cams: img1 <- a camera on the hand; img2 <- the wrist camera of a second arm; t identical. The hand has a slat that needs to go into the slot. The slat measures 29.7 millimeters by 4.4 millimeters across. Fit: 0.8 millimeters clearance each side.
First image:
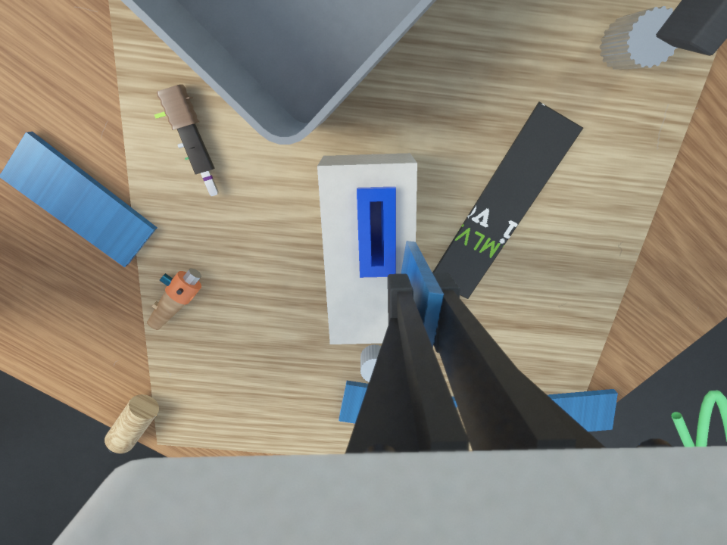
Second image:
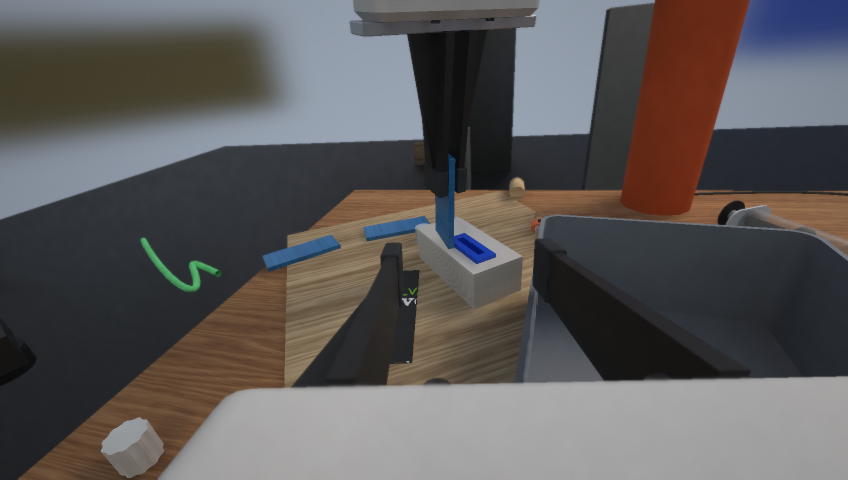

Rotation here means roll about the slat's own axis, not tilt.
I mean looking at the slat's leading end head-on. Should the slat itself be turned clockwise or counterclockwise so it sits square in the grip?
Clockwise
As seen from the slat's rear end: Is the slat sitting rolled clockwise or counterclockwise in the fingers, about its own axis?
Clockwise
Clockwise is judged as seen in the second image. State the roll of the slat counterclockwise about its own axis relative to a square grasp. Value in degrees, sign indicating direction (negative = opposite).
-9.4
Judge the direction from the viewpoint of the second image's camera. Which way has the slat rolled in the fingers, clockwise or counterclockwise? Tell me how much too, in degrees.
Clockwise, 9.4°
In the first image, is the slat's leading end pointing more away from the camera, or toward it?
Away
